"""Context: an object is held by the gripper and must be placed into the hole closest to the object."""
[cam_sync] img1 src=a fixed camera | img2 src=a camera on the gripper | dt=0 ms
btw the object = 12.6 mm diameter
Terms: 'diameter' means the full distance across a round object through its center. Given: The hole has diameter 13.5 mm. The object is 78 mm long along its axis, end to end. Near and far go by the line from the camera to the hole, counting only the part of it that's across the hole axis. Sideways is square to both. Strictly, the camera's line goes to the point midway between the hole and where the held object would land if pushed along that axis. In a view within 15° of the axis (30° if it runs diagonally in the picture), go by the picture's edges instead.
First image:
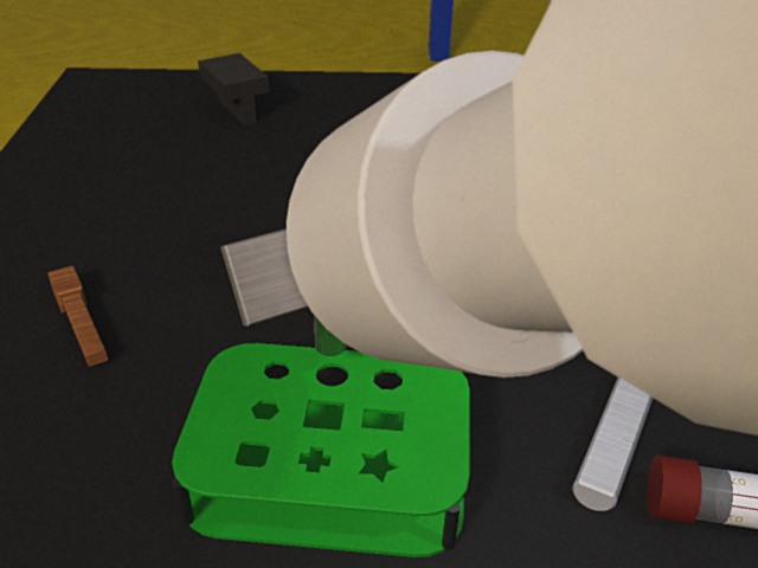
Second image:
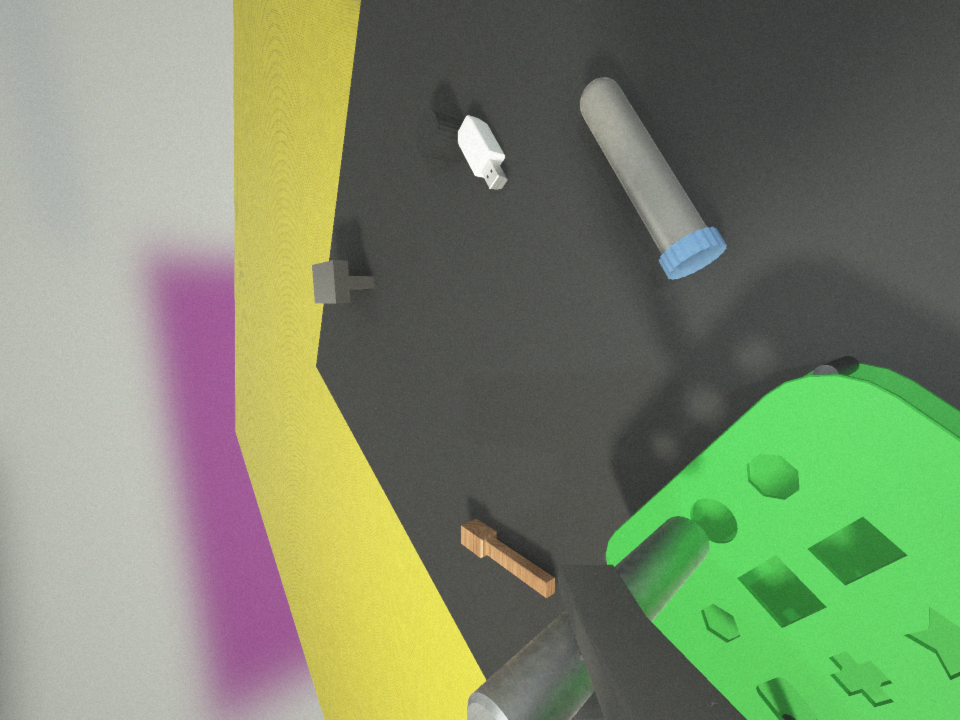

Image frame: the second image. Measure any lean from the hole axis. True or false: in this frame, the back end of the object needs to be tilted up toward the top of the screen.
True
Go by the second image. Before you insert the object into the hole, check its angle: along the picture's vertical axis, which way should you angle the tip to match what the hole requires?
Down
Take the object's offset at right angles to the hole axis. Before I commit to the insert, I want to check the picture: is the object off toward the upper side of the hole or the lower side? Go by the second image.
It's off toward the upper side in the picture.
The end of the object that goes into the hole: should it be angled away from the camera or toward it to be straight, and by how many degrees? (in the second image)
Toward the camera, 2°
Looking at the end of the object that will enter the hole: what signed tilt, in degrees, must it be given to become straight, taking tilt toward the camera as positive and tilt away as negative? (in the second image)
2°
